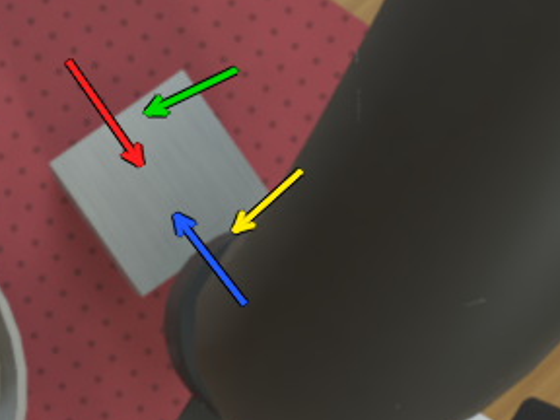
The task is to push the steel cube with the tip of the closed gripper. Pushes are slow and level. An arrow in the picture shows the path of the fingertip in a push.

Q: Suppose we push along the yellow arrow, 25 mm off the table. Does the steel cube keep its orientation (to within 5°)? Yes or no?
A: No
